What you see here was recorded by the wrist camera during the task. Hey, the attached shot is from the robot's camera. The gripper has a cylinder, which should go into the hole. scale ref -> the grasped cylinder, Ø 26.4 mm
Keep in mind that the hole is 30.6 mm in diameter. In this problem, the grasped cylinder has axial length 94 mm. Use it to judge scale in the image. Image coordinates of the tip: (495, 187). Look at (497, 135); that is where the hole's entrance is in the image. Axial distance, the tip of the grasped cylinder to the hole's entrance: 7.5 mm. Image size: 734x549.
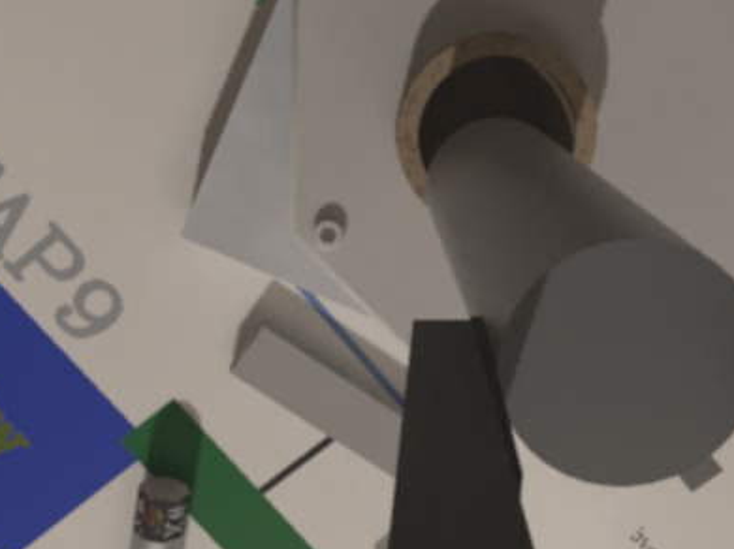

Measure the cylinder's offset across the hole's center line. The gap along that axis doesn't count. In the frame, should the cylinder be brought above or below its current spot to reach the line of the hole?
Above

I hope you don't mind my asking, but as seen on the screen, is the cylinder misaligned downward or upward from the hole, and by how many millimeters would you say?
Downward, 8.8 mm
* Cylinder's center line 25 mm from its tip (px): (517, 216)
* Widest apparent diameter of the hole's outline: 161 px
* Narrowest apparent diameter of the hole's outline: 154 px
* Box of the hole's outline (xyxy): [417, 55, 576, 213]
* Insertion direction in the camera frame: [0.01, -0.26, 0.97]
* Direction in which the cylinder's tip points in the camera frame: [0.01, -0.26, 0.97]
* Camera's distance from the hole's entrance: 20.4 cm
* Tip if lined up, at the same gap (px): (502, 141)
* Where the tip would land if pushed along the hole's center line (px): (490, 180)
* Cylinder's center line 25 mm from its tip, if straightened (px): (517, 216)
